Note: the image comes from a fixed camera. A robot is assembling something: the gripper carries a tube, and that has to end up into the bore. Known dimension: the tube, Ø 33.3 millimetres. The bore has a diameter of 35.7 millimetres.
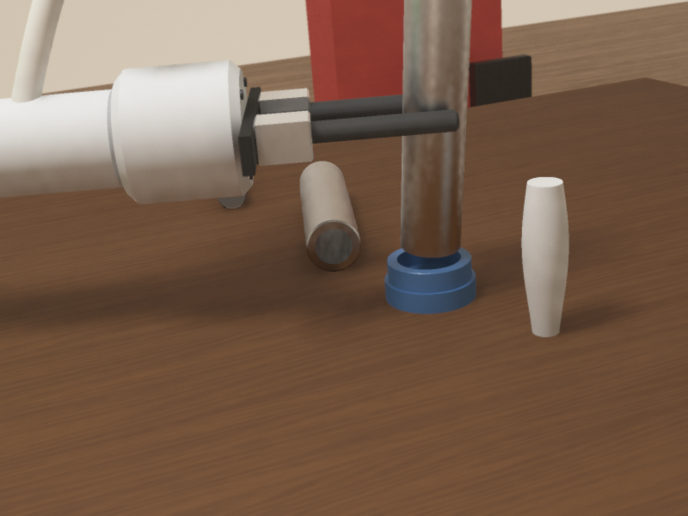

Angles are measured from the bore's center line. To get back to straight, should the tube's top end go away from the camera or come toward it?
Away
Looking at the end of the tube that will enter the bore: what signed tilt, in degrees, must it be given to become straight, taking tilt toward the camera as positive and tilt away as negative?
4.9°
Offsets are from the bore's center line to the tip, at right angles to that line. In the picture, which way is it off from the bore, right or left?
right
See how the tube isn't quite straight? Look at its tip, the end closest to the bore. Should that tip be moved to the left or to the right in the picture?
Right
